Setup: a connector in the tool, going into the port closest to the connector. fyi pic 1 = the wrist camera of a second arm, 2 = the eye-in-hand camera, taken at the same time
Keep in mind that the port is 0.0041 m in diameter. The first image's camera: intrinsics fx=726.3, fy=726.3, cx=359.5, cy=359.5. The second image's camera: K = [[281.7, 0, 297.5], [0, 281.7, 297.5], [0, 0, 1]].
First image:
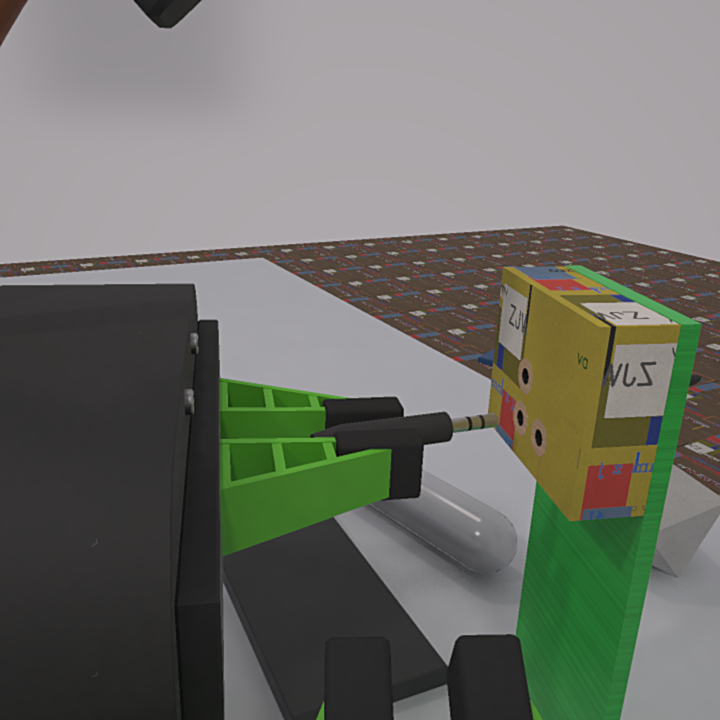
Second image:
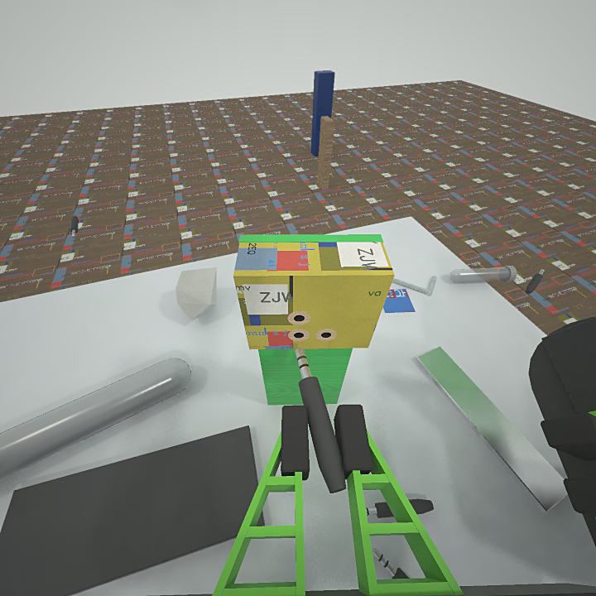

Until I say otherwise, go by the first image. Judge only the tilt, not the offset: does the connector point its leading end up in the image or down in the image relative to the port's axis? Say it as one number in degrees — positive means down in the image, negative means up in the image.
-4.2
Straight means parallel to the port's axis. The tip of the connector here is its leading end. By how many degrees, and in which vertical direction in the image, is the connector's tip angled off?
4.2° up
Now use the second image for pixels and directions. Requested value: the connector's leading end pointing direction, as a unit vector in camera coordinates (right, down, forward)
[-0.23, -0.71, 0.66]
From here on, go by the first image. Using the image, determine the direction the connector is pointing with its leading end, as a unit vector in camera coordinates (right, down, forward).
[0.92, -0.08, 0.37]
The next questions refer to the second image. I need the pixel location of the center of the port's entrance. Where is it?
(298, 335)
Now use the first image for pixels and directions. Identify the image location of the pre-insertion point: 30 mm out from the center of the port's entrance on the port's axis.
(402, 423)
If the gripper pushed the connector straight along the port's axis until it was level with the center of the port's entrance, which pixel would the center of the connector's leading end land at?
(520, 418)
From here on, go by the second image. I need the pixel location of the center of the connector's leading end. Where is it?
(299, 349)
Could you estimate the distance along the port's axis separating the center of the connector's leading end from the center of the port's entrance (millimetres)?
6.3
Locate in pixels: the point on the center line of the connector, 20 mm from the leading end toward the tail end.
(312, 397)
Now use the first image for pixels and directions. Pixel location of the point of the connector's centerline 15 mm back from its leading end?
(442, 427)
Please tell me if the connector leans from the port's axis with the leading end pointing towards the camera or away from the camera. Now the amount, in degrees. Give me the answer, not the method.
11.2° away
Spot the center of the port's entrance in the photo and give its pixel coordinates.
(520, 418)
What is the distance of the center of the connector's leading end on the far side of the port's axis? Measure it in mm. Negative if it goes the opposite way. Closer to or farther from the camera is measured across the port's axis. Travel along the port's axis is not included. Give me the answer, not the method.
0.1
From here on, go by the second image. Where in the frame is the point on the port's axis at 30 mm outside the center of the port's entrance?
(300, 410)
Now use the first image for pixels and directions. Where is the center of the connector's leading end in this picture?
(495, 419)
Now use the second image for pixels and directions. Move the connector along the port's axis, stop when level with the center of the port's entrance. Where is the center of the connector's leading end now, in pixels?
(298, 335)
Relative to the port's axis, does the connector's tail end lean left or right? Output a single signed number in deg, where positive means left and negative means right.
-11.9
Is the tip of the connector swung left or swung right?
It's swung left.
